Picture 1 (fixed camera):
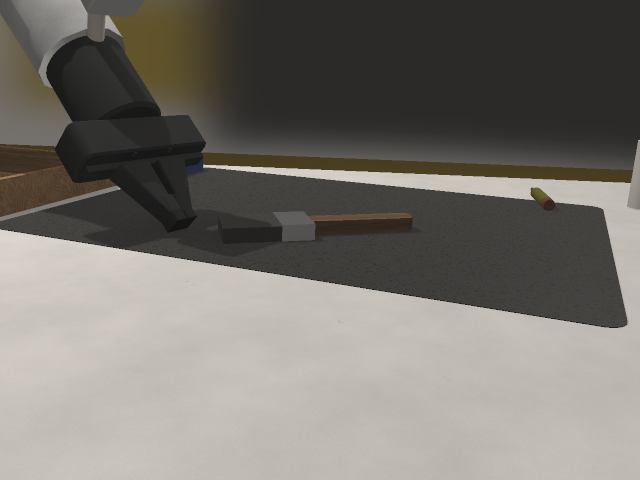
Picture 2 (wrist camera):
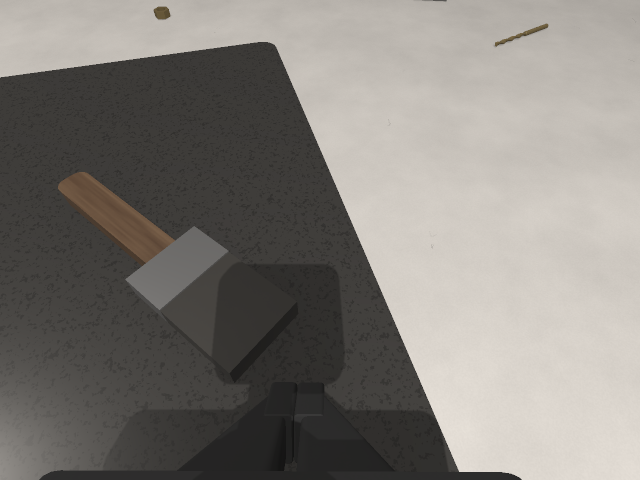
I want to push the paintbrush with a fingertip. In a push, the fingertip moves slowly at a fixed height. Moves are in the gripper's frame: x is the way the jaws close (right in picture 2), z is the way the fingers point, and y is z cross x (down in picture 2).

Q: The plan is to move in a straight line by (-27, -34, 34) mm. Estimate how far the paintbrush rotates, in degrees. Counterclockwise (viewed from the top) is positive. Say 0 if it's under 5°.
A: 7
